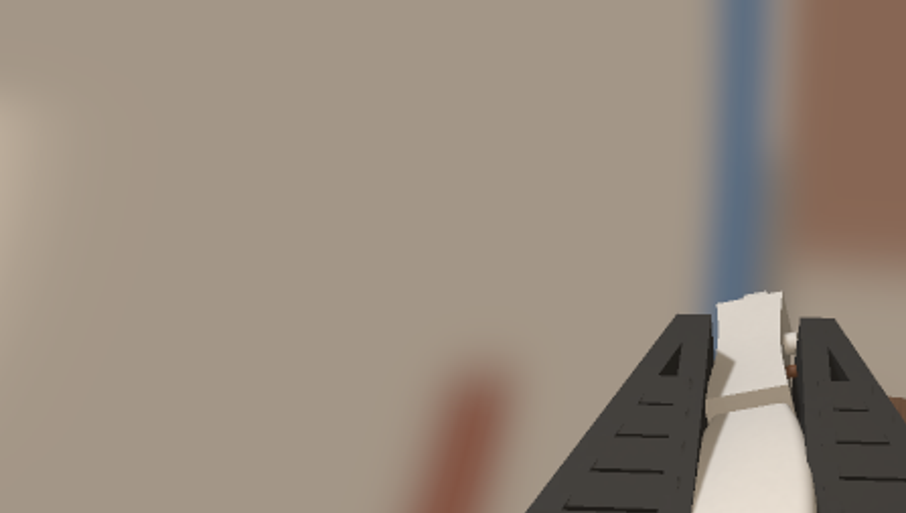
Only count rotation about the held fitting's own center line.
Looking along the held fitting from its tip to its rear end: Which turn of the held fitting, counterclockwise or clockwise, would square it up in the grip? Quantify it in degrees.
14 degrees counterclockwise
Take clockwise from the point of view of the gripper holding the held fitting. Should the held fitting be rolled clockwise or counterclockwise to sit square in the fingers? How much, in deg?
14 degrees clockwise
